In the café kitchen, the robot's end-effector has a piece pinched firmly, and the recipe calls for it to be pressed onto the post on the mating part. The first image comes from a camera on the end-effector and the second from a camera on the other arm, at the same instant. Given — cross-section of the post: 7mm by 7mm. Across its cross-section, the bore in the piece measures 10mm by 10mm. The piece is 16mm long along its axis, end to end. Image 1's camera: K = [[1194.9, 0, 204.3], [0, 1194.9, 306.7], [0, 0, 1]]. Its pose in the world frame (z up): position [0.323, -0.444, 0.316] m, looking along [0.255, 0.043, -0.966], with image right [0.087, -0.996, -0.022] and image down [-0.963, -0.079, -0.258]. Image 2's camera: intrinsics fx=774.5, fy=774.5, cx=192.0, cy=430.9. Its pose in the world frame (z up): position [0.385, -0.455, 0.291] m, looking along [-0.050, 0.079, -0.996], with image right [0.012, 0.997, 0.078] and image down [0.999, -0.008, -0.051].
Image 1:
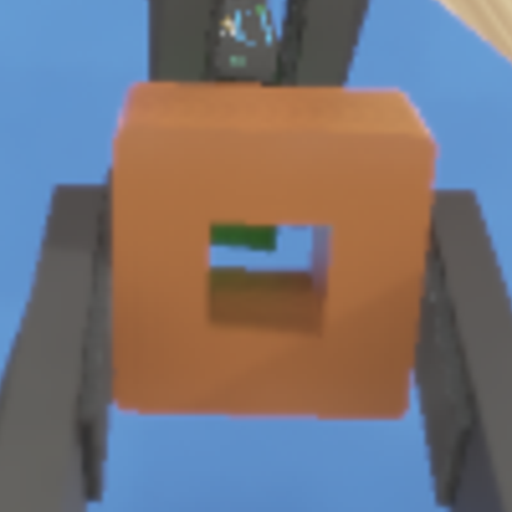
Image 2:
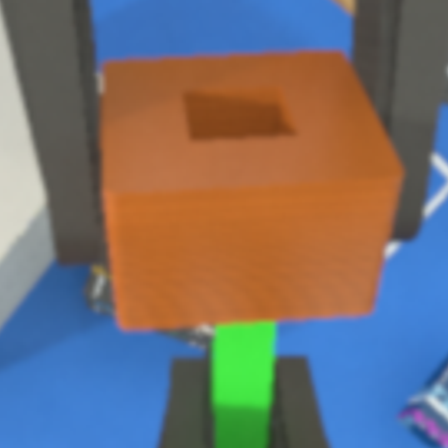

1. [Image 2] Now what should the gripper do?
Turn the piece 6 degrees clockwise, as seen from its rear end. Shift the piece 1.5 mm to the right. Then slide it straight on.
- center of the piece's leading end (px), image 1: [260, 219]
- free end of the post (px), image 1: [244, 217]
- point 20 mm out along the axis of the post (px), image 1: [252, 302]
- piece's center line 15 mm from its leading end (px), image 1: [267, 278]
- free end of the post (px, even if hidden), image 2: [246, 250]
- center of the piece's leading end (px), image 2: [233, 248]
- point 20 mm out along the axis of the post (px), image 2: [254, 67]
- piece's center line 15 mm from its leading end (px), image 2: [237, 117]
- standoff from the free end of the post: 0.4 mm
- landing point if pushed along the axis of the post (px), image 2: [233, 251]
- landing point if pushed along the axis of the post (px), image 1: [260, 217]
